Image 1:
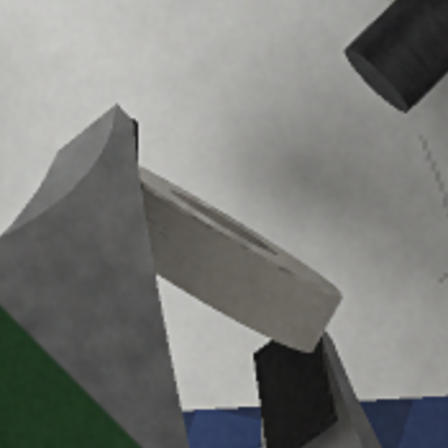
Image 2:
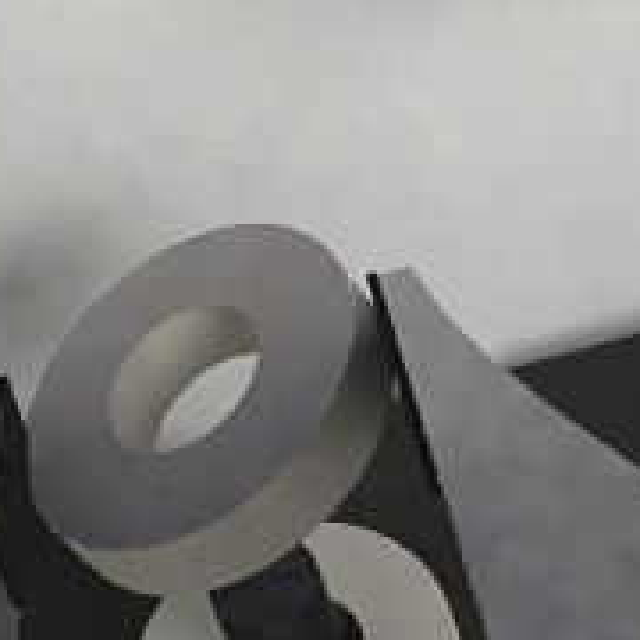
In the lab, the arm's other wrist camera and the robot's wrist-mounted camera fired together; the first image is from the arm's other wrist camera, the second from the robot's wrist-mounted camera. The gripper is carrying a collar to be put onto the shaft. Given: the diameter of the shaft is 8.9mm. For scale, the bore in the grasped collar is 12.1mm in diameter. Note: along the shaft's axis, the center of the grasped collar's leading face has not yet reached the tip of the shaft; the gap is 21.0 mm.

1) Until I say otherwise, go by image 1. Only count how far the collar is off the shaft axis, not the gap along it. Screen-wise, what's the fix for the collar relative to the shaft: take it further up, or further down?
Take it further down on the screen.

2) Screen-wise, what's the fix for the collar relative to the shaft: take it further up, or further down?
Take it further down on the screen.

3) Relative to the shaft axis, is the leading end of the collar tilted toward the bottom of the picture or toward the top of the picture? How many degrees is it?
up, 15.5°

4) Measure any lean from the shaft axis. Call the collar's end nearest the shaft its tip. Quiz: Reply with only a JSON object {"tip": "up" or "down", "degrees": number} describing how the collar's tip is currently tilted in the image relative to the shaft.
{"tip": "up", "degrees": 15.5}

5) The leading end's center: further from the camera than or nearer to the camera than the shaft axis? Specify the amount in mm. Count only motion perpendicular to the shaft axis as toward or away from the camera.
nearer, 3.9 mm

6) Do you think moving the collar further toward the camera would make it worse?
Yes

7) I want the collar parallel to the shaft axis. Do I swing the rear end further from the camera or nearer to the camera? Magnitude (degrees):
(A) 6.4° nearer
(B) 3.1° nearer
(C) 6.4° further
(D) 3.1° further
A

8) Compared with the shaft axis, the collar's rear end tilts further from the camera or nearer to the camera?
further
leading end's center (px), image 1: [222, 221]
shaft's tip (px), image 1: [375, 80]
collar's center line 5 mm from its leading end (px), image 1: [196, 267]
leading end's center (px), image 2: [227, 425]
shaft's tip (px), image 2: [263, 580]
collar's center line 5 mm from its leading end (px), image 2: [189, 384]
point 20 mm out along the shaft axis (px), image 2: [196, 408]
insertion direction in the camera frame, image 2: [0.27, 0.78, 0.56]
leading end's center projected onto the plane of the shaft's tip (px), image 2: [296, 608]
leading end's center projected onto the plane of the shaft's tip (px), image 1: [376, 70]

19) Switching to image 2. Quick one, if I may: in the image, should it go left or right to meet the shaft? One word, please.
left

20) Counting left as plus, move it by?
1.6 mm
